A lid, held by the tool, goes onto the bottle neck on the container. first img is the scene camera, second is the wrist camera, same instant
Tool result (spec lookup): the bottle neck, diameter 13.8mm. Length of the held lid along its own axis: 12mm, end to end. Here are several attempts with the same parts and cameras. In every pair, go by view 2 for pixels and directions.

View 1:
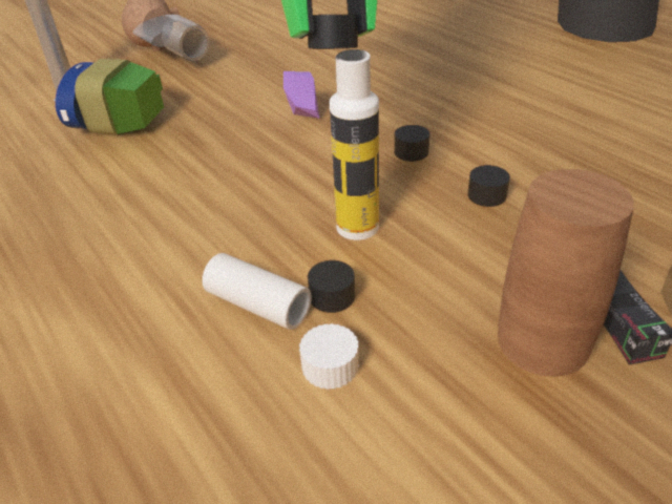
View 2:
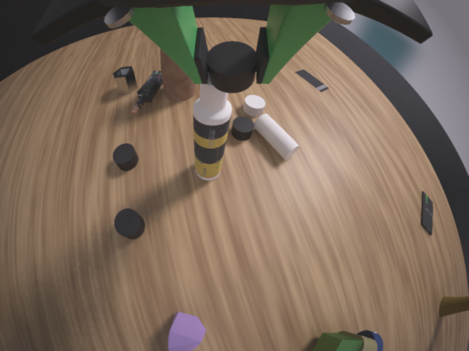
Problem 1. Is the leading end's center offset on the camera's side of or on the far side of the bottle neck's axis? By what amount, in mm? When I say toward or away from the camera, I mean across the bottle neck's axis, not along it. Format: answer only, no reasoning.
Camera's side, 2.5 mm
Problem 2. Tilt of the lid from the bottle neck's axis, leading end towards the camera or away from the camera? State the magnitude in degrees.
Away, 18°

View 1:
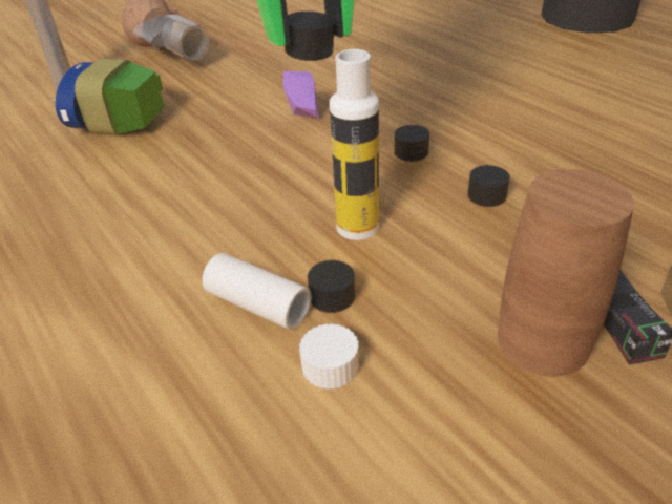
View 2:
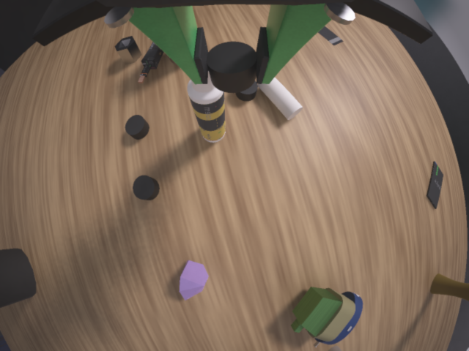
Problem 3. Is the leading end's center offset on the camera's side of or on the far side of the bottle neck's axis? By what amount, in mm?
Camera's side, 11.3 mm
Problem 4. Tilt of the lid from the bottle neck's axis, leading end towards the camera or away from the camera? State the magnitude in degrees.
Towards, 3°

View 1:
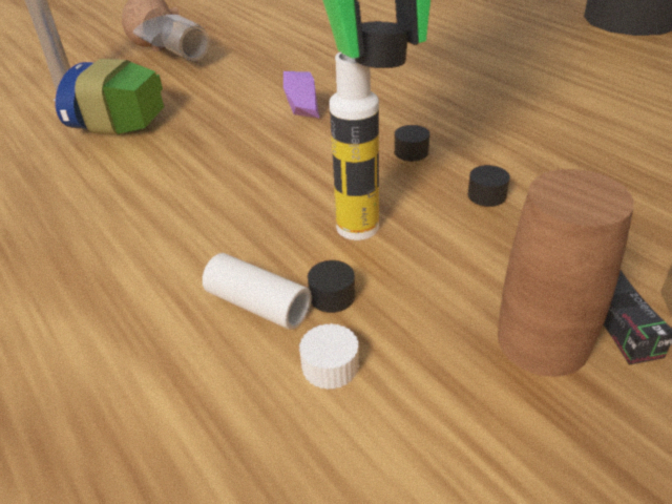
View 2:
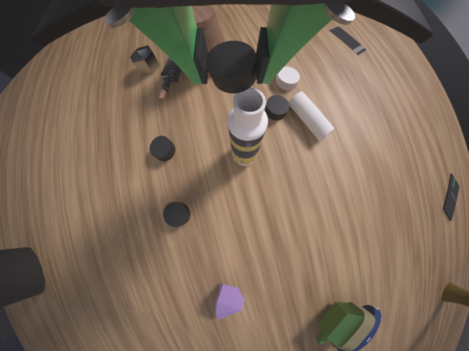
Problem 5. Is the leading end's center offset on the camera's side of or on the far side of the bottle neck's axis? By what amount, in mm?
Far side, 12.5 mm
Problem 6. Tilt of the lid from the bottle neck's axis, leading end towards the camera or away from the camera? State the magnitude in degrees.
Away, 5°
